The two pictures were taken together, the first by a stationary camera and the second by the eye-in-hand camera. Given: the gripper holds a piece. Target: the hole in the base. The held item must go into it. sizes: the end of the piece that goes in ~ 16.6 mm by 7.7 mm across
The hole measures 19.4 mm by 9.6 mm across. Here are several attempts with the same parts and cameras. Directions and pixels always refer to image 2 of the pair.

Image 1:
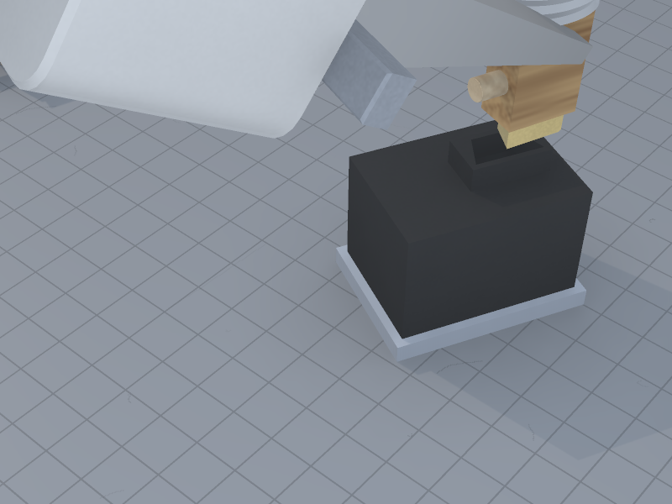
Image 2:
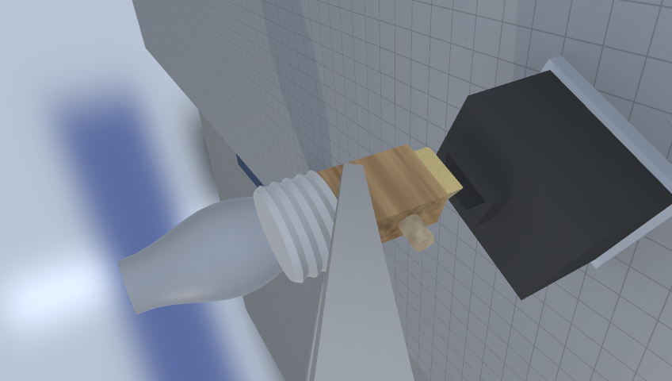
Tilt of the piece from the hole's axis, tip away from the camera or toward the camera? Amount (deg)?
toward, 1°
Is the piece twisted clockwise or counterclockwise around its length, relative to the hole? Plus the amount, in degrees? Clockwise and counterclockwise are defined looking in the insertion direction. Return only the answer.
counterclockwise, 7°
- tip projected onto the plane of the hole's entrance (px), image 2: (463, 167)

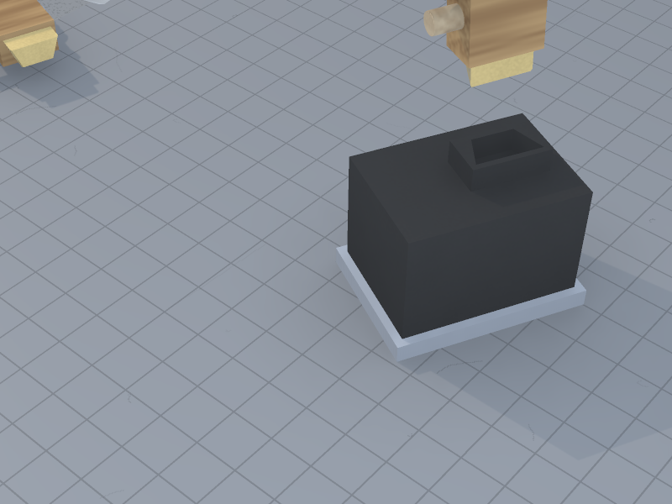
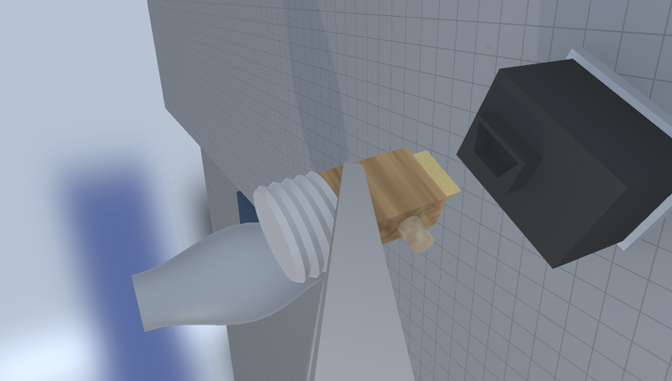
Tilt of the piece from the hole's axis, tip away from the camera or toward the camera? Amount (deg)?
toward, 1°
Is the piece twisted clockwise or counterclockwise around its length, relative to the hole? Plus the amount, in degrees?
0°
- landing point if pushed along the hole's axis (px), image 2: (500, 163)

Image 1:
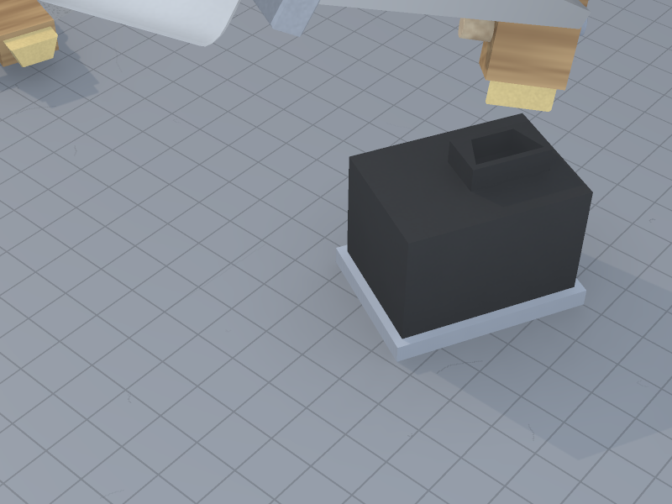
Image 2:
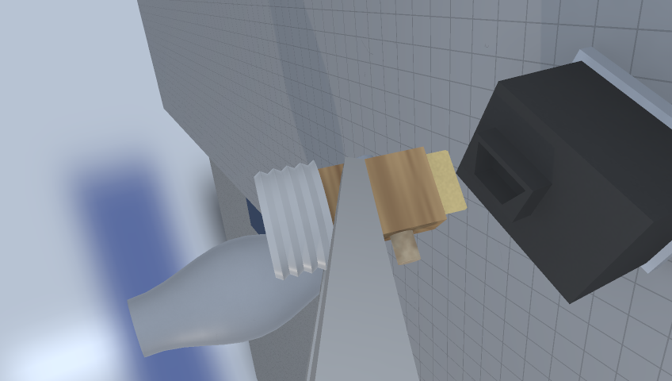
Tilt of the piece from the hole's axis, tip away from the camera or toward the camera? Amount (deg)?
toward, 14°
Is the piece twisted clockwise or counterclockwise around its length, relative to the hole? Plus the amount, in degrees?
clockwise, 21°
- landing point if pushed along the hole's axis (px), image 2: (487, 171)
